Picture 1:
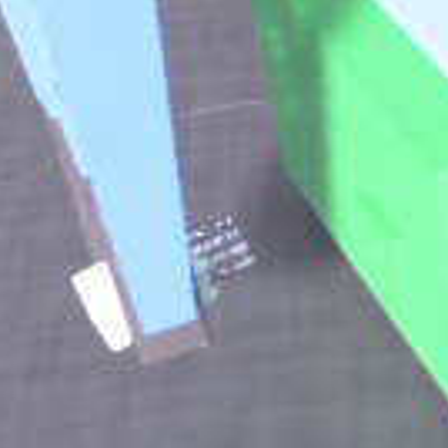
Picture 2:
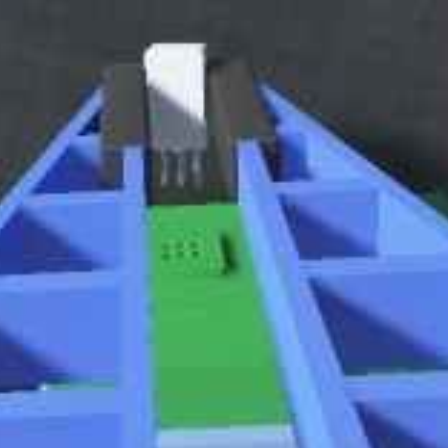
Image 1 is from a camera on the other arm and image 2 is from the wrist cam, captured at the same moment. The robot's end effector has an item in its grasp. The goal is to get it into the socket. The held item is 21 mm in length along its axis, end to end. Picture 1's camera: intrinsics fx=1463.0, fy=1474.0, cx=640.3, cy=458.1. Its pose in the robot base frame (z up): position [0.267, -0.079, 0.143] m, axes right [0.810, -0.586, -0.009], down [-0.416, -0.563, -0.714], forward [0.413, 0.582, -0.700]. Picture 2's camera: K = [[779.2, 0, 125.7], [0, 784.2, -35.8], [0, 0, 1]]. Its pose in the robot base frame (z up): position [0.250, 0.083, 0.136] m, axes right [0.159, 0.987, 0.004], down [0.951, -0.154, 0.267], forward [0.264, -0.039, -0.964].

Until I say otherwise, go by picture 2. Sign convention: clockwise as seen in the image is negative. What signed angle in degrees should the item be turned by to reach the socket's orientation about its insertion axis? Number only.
12.1
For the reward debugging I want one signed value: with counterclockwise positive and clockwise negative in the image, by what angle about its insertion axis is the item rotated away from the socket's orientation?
-12.1°
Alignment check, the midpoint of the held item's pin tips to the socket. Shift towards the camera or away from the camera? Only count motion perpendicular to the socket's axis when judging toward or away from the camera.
Away
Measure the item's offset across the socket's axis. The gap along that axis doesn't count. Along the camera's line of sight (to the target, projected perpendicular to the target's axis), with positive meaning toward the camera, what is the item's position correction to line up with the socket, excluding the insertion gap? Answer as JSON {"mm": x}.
{"mm": -8.5}
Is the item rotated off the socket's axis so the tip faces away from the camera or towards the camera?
Towards
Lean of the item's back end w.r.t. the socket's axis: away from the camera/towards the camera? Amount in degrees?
10.8 deg away
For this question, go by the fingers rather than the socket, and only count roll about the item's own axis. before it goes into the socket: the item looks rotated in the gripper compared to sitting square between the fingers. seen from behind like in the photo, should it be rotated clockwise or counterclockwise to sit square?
counterclockwise
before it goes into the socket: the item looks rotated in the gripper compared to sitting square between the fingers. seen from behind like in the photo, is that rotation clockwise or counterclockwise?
clockwise
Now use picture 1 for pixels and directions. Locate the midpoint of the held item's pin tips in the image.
(241, 240)
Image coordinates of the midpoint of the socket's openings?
(377, 250)
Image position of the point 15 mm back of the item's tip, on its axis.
(137, 292)
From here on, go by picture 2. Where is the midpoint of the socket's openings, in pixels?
(182, 249)
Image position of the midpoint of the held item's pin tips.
(182, 182)
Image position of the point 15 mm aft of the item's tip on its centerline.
(178, 87)
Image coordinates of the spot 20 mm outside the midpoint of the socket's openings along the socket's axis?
(178, 145)
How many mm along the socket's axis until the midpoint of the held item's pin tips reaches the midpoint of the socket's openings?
18.2 mm
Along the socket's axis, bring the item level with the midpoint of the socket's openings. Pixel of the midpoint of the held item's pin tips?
(186, 282)
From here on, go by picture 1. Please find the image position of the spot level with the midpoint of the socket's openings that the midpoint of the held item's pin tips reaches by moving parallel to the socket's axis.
(369, 200)
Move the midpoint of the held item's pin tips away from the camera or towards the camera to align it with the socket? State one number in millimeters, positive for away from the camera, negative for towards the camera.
5.0
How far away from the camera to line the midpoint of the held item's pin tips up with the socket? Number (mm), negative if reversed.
5.0
